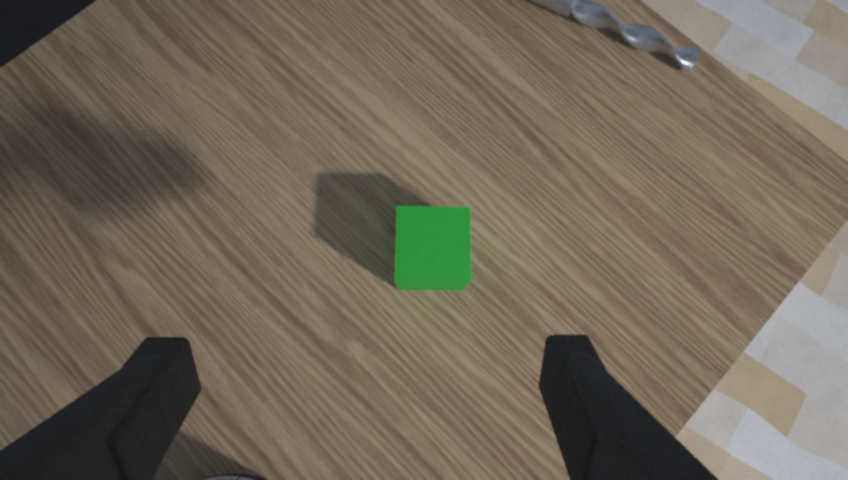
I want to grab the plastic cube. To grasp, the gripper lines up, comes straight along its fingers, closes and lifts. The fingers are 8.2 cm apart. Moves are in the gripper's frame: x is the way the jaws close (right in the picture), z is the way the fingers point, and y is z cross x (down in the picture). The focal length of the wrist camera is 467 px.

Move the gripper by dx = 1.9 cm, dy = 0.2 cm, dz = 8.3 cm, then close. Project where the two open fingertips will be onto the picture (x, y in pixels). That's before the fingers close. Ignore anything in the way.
(331, 225) and (535, 225)

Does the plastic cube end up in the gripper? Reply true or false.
false

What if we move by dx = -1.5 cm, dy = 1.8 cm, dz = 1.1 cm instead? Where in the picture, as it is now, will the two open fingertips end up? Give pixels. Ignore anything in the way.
(173, 389) and (471, 386)

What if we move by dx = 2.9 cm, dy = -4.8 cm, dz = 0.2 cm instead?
(298, 168) and (709, 169)

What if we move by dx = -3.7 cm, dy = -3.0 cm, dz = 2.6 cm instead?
(68, 202) and (389, 203)
